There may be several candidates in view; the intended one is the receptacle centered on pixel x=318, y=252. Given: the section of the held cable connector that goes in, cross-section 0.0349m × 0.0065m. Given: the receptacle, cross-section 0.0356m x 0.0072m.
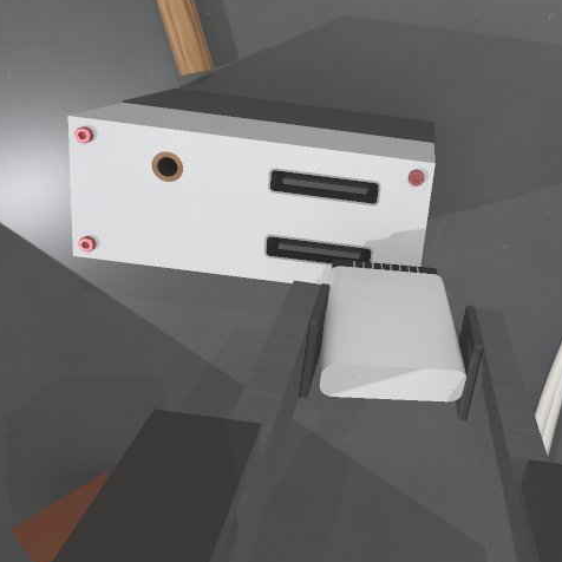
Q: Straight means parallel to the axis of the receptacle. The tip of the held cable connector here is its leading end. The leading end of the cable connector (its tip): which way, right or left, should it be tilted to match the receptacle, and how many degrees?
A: Right, 10°

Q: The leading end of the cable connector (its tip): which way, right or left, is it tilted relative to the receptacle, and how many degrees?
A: Left, 10°

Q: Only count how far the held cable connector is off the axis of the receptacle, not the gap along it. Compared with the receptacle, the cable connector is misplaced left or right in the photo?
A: Right

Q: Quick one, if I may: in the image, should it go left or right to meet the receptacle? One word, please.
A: left

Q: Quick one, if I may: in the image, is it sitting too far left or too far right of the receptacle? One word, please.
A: right

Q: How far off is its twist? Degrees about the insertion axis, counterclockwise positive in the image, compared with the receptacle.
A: -3

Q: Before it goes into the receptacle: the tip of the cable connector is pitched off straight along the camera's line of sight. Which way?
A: Toward the lens
